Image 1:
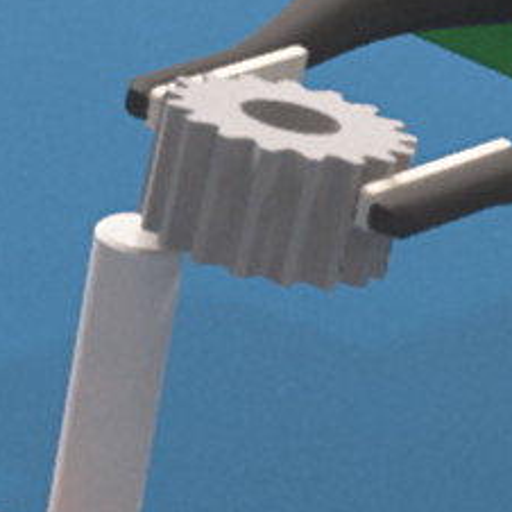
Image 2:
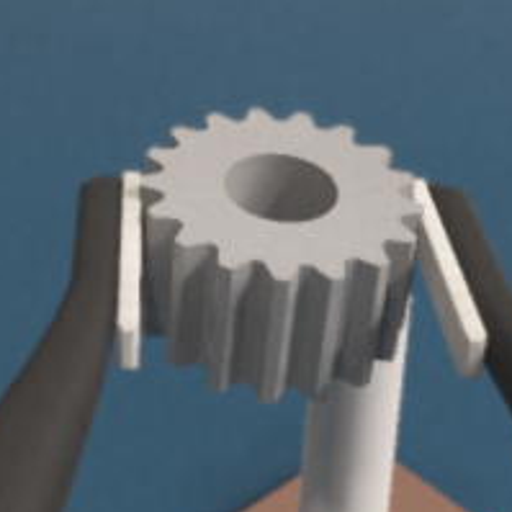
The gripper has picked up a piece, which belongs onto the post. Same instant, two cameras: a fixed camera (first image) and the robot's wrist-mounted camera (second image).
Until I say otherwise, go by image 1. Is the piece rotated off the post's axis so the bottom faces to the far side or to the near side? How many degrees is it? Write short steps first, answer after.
If it were straight, the piece would be seen about 67° from end-on
It's seen about 72° from end-on
Its top leans 72 - 67 = 5° to the far side, so its bottom points to the near side
Final answer: Near side, 5°
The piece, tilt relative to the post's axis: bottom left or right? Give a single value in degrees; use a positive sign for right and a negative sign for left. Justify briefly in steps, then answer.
Bottom at (262, 242)
10 mm back along its center line: (282, 155)
If it were straight, that would be at (278, 157)
The difference has a component of 3.7 px right
At about 9.38 px/mm, that's 3.7 / 9.38 = 0.4 mm
Its top leans asin(0.4 / 10) = 2° that way, so its bottom points left
Final answer: -2
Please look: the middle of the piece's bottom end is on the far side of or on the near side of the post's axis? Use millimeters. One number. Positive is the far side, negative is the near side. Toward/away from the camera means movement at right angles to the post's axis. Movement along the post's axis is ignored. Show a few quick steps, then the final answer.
Image 1: bottom at (262, 242), post at (142, 231)
Image 2: bottom at (267, 302), post at (364, 280)
Let g be the gap along the axis, d the offset away from image 1's camera, and s the offset to the right in image 1
s ≈ 13.0 mm
In image 1 it looks 1.0 mm out along the axis: 0.92 g + 0.4 d - 0.01 s = 1.0
In image 2 it looks -9.5 mm across the axis (right is positive): 0.74 d - 0.67 s = -9.5
Solving: g = 1.7 mm, d = -1.1 mm
Final answer: -1.1
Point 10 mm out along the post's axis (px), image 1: (156, 146)
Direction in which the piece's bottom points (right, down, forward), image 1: [-0.20, 0.92, 0.35]
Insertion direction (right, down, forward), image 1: [-0.15, 0.89, 0.44]
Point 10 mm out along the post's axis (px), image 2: (371, 199)
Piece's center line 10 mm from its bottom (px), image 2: (276, 223)
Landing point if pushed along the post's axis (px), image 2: (266, 315)
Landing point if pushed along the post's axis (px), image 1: (259, 255)
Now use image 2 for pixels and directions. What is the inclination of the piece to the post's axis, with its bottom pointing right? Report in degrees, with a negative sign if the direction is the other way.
-2
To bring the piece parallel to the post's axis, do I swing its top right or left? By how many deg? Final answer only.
Left, 2°
